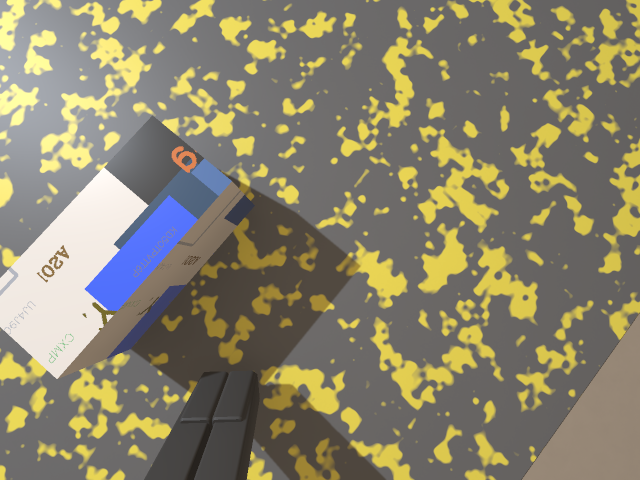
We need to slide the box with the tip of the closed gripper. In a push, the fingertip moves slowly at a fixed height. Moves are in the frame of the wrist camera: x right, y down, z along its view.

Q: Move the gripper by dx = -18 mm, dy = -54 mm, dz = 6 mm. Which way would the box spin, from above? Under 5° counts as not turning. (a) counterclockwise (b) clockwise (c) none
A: a

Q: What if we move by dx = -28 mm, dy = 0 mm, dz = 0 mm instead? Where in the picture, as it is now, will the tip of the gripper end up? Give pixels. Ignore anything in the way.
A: (154, 387)
